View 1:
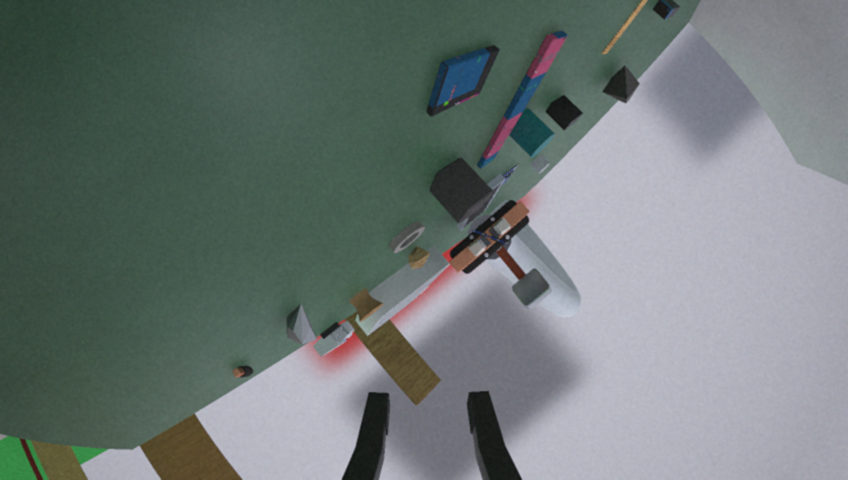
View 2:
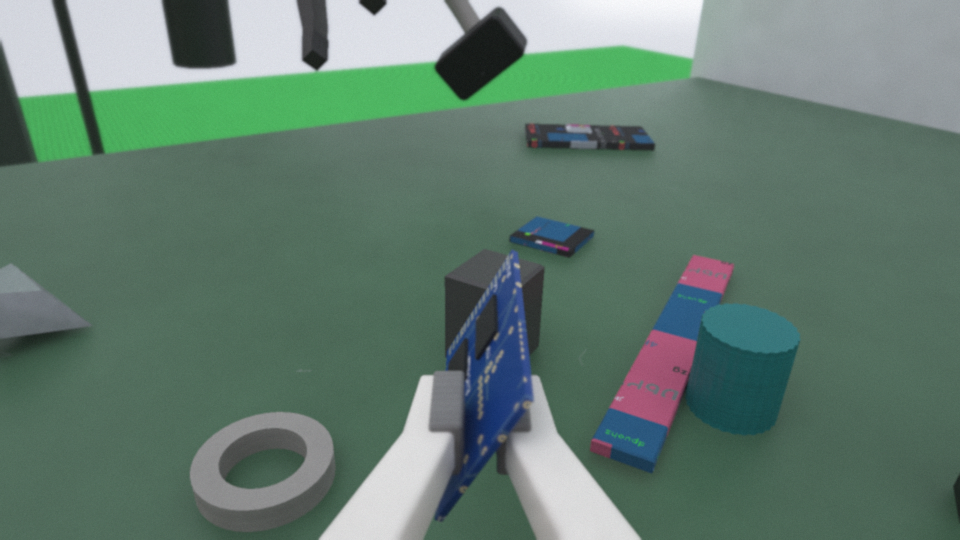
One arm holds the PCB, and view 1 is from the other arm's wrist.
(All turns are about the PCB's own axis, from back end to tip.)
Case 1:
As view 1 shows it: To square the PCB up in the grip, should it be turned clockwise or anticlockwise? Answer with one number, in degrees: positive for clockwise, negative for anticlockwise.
+28.5
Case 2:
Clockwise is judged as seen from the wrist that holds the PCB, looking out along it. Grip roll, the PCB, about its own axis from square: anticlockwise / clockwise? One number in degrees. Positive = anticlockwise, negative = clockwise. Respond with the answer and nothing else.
-28.5
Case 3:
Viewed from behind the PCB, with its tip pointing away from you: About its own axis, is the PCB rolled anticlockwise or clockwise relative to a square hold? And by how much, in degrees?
Clockwise, 28.5°
